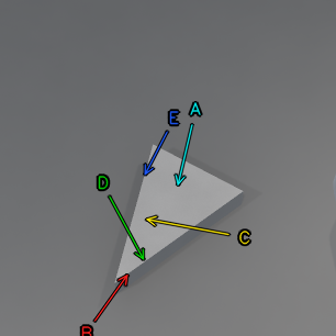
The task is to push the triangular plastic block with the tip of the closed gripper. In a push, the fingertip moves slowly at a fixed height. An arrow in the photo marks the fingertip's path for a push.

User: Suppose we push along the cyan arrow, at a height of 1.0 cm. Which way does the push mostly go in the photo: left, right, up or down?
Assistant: down

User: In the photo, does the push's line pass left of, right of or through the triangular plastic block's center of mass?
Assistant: Through it

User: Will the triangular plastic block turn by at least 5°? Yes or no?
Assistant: No
